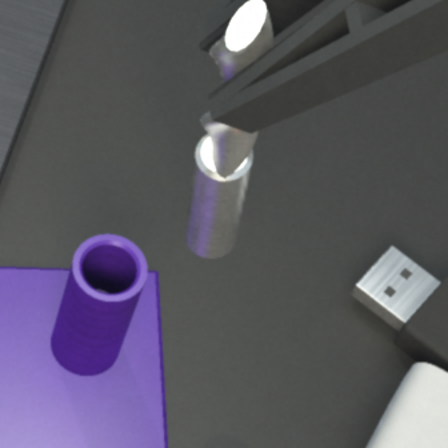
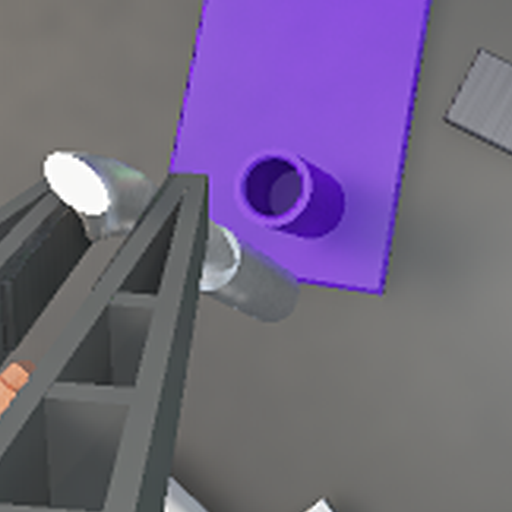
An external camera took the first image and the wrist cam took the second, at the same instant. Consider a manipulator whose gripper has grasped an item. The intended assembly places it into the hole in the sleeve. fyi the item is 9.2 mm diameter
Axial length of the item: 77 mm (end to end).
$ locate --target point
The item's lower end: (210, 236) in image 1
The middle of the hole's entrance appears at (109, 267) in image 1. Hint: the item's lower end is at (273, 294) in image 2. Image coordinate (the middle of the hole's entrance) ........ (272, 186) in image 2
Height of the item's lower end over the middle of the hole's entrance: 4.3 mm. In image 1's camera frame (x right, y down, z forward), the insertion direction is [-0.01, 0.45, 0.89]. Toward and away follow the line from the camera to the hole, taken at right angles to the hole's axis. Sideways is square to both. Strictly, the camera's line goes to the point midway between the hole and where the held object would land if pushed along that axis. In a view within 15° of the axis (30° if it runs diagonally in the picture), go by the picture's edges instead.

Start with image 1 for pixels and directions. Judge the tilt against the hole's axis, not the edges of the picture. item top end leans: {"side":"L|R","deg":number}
{"side":"L","deg":5}

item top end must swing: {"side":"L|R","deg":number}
{"side":"R","deg":5}

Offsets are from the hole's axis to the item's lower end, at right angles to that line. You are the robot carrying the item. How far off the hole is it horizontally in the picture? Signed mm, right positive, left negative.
+14.6 mm
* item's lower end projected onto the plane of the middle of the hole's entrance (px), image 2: (279, 295)
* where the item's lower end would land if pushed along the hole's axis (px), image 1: (206, 247)
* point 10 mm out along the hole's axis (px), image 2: (258, 180)
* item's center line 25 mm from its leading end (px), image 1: (220, 177)

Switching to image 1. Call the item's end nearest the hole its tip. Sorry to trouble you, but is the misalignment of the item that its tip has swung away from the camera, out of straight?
Yes
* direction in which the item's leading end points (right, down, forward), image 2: [0.12, 0.37, 0.92]

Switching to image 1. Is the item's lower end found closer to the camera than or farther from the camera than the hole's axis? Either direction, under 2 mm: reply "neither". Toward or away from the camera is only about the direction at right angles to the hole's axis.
farther

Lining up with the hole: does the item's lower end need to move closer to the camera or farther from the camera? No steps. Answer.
closer
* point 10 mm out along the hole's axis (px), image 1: (118, 242)
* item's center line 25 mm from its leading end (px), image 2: (226, 268)

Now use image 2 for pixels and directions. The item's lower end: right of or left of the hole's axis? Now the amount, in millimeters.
1.9 mm right

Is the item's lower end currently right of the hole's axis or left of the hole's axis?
right

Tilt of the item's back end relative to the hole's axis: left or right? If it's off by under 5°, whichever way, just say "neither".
neither

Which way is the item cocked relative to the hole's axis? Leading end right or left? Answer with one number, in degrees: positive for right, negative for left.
3

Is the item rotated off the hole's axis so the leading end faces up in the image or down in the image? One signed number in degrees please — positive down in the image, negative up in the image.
8

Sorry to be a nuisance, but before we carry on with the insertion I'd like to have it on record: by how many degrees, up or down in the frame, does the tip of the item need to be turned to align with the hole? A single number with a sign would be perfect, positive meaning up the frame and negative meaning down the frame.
+8°
